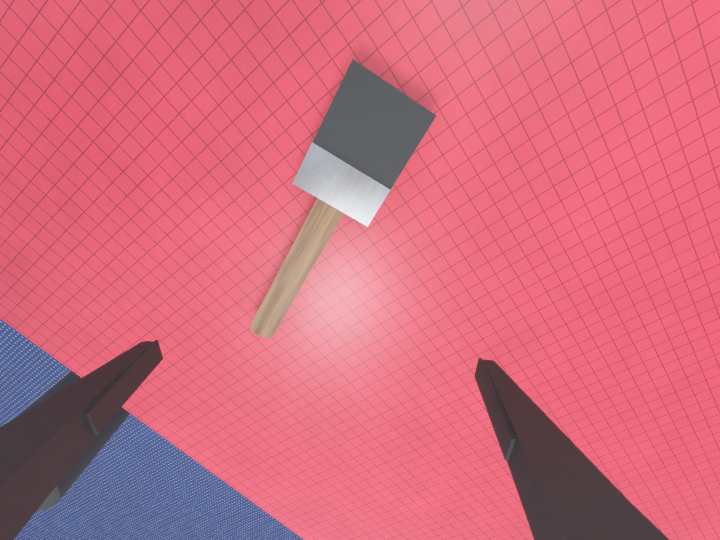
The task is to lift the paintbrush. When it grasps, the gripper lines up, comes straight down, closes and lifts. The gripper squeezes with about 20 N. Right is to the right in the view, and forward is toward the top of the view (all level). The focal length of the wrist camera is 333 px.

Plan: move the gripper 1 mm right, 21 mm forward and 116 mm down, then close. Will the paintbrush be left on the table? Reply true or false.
false
